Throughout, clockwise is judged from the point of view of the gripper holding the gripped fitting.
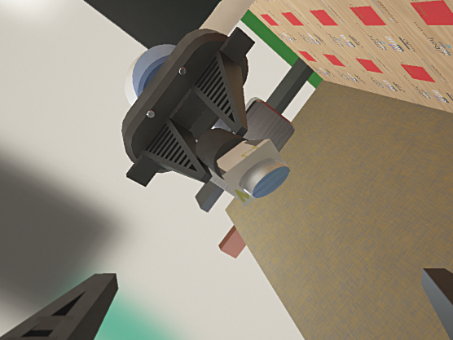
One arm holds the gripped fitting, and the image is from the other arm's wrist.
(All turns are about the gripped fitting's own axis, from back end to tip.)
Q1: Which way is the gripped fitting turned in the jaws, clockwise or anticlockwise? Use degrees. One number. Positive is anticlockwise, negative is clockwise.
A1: 19.2
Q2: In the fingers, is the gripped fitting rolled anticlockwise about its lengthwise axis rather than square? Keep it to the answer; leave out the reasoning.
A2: yes
